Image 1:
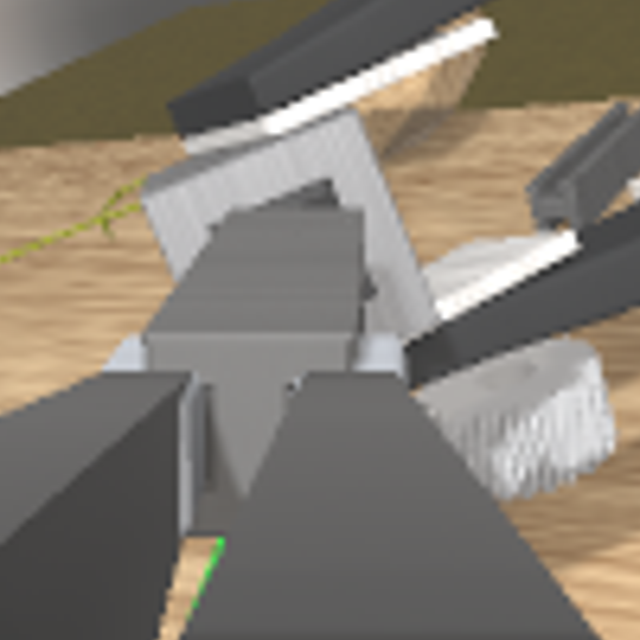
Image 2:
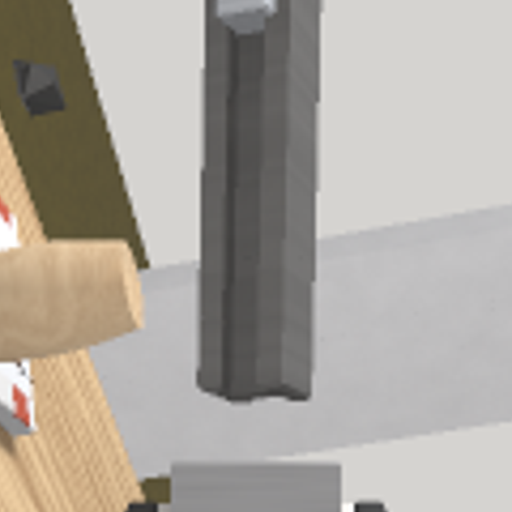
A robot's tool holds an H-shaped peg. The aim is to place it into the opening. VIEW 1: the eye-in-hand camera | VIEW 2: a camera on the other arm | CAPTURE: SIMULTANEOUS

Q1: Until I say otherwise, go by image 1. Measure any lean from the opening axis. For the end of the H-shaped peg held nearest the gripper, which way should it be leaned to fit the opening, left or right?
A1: right
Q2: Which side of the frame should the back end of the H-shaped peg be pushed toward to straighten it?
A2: Right
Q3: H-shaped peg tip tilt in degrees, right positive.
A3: 6
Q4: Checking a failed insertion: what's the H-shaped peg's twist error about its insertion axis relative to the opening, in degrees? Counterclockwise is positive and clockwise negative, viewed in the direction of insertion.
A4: -22°
